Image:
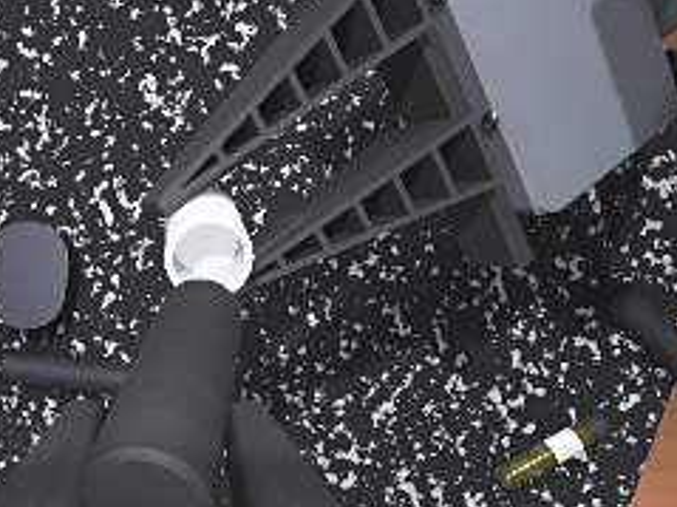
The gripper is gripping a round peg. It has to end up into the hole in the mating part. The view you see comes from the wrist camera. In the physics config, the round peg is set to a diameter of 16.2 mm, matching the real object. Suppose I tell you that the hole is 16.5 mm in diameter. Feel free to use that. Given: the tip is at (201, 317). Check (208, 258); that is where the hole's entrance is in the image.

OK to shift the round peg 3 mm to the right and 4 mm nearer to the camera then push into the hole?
Not yet. Swing the round peg's tail end 8° to the right, pivoting on its tip. Then make that move, and push it straight in.
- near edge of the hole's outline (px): (203, 222)
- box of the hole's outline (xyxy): [172, 222, 245, 294]
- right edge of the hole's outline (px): (245, 252)
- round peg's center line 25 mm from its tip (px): (186, 365)
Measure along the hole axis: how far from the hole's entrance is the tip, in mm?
Can't tell exactly from nearly end-on: roughly 22 to 40 mm. A look from the side would settle it.
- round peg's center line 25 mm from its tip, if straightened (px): (207, 366)
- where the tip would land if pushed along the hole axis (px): (196, 278)
